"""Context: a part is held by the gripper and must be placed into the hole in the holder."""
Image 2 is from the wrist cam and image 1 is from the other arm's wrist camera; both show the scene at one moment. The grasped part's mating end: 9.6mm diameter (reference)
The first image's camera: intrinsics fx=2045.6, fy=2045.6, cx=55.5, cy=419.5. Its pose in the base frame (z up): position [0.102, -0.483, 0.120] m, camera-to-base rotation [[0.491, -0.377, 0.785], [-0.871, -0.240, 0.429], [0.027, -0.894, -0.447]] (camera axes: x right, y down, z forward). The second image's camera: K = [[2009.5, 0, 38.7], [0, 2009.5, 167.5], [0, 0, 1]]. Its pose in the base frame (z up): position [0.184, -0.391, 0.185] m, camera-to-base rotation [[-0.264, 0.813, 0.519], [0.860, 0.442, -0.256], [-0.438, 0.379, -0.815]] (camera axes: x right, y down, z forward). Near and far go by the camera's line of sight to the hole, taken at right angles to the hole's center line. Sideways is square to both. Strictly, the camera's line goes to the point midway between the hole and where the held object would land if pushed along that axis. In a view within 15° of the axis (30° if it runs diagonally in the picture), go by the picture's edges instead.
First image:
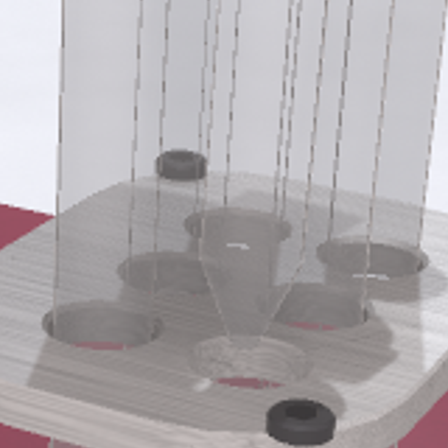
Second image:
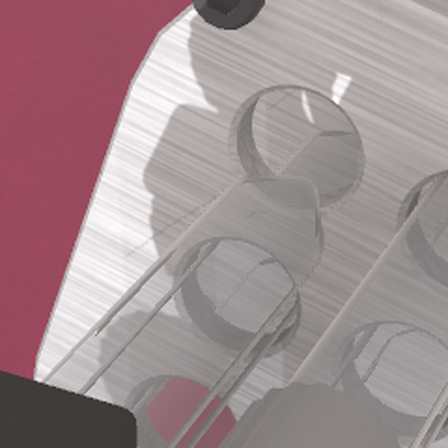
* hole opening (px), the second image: (295, 152)
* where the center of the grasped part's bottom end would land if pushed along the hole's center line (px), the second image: (304, 189)
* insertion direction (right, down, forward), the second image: [0.44, -0.38, 0.82]
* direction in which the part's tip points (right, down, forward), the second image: [0.45, -0.38, 0.81]
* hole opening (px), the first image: (249, 361)
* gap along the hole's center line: 0.2 mm
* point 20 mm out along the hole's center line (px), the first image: (264, 156)

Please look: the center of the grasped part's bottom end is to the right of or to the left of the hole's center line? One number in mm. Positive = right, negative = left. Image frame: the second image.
2.5

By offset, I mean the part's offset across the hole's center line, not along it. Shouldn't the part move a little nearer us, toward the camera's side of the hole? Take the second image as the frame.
Yes

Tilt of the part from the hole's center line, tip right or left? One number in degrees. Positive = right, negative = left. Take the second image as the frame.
0
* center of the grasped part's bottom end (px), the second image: (303, 190)
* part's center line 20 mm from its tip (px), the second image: (212, 294)
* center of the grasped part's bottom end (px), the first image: (243, 344)
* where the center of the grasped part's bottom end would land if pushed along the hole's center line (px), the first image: (243, 346)
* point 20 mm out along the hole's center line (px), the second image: (205, 253)

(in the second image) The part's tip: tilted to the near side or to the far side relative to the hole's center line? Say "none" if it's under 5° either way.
none
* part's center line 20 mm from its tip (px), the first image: (261, 142)
